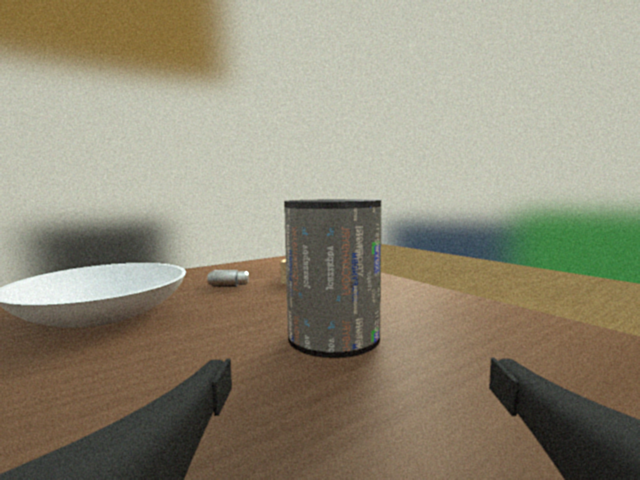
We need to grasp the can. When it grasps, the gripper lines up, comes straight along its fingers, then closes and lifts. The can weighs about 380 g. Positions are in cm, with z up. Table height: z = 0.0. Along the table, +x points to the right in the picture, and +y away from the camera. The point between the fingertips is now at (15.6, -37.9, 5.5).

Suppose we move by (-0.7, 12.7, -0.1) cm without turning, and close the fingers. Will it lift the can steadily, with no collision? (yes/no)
no

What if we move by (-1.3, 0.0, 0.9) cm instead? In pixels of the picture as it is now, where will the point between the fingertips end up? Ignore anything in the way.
(319, 349)

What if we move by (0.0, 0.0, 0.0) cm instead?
(360, 373)

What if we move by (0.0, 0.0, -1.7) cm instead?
(359, 420)
